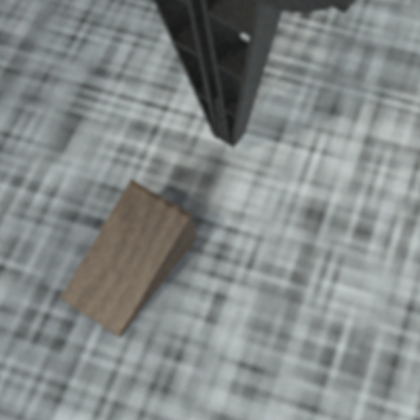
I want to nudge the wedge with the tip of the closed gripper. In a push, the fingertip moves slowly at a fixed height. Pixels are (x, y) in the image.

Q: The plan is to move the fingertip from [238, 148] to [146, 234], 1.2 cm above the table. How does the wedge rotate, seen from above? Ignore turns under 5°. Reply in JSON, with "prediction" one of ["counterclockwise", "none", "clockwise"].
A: {"prediction": "none"}
